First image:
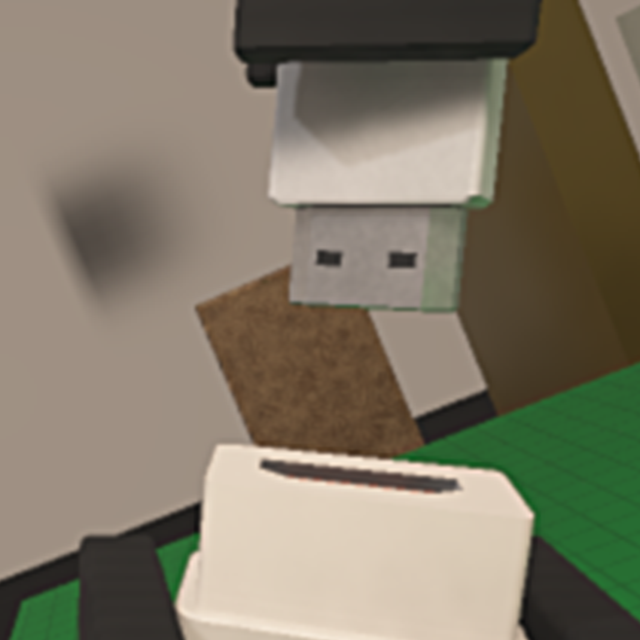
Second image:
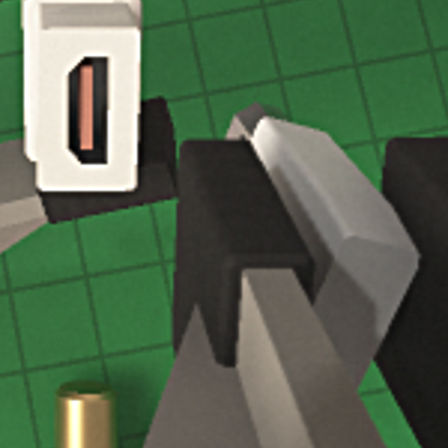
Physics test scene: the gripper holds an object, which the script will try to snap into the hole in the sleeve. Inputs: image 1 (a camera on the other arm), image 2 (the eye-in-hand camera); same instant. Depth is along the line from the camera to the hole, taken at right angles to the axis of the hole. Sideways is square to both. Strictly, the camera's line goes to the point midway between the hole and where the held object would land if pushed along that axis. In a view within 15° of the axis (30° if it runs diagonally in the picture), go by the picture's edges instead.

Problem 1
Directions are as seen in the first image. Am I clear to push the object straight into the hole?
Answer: Not yet. Swing the object's back end 4.1° towards the camera, pivoting on its tip. Turn it 18.1° counterclockwise, as seen from its back end. Shift the object 0.1 cm right and 1.6 cm towards the camera. Then push it straight in.
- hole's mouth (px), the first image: [358, 476]
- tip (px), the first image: [367, 308]
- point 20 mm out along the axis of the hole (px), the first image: [387, 211]
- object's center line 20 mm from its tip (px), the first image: [388, 77]
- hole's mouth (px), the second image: [87, 112]
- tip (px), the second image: [237, 157]
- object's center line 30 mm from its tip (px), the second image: [345, 323]
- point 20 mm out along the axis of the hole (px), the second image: [101, 193]
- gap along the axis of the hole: 1.1 cm
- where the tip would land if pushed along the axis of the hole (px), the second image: [216, 113]
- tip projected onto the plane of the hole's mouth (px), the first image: [354, 431]
